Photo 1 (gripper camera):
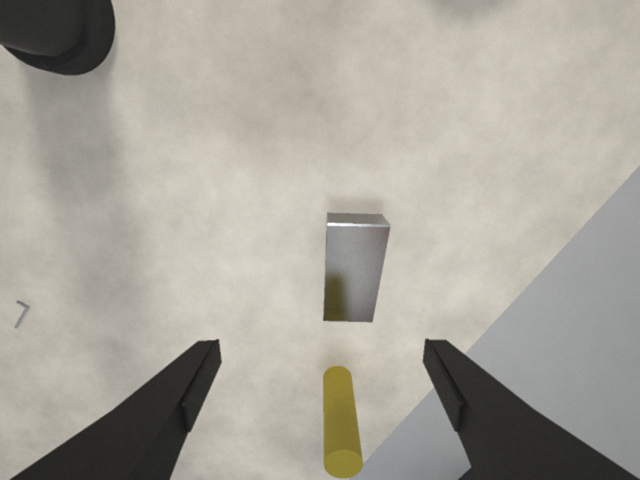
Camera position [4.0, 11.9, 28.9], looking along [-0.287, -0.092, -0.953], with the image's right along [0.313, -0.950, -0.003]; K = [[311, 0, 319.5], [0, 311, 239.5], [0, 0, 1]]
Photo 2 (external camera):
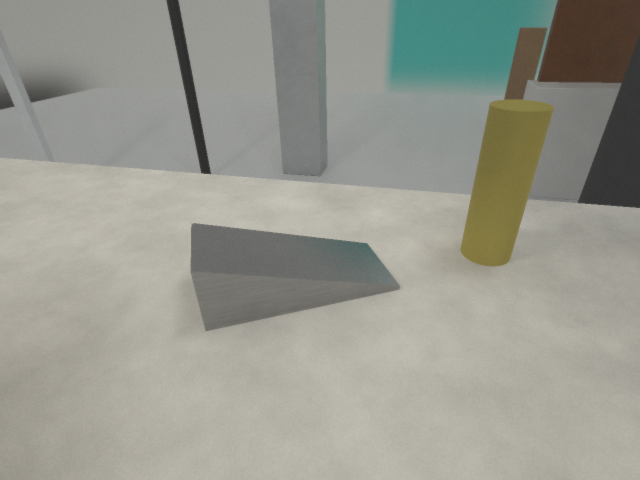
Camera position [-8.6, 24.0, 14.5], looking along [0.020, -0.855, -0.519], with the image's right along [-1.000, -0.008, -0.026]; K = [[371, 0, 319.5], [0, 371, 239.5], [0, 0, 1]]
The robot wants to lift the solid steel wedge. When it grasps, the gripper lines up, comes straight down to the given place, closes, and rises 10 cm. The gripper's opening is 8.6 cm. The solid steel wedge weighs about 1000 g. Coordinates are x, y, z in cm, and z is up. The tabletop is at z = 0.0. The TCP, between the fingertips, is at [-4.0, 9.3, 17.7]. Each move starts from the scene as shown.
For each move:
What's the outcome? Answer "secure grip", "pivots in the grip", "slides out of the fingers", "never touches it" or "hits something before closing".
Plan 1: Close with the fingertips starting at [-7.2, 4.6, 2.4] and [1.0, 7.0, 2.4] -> slides out of the fingers
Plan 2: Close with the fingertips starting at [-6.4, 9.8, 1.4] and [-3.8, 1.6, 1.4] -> secure grip
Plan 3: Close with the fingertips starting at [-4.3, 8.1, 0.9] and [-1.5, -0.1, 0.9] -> hits something before closing
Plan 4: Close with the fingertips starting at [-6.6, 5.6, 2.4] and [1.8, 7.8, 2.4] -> slides out of the fingers
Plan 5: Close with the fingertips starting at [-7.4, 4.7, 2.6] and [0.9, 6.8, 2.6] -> slides out of the fingers
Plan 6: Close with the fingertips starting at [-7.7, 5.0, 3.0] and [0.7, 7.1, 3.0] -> slides out of the fingers
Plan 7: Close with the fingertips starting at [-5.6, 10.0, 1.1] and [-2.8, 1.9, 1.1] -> secure grip
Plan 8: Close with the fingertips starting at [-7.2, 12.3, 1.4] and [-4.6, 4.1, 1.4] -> hits something before closing
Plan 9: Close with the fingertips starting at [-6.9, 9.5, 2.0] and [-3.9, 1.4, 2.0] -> secure grip
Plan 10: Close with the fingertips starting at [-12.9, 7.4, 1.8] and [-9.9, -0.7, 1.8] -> never touches it
